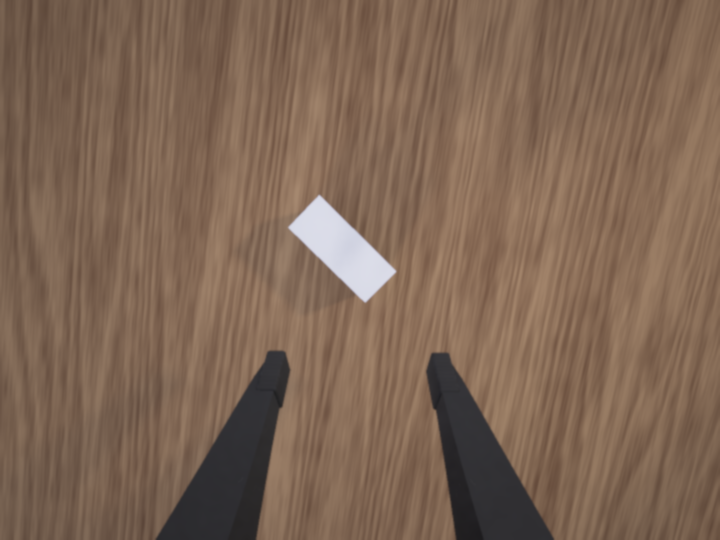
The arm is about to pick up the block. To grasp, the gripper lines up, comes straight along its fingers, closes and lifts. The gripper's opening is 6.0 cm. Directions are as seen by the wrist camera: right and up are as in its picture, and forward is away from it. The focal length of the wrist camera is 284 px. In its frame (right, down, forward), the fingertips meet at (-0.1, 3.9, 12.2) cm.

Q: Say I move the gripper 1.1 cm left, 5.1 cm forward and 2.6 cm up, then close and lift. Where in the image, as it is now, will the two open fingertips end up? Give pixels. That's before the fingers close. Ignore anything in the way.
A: (290, 291) and (389, 292)

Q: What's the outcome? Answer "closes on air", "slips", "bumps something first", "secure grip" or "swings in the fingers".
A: slips
